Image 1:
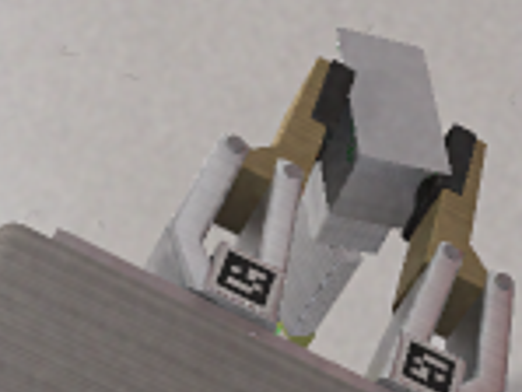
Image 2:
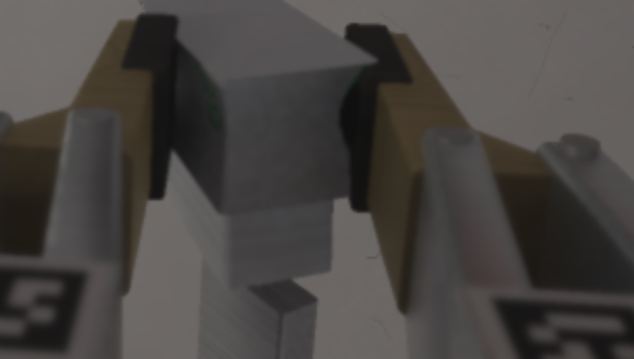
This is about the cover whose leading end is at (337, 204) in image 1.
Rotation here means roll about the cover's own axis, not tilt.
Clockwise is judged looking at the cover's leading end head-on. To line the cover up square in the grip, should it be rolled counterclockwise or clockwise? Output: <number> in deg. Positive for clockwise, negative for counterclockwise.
-19
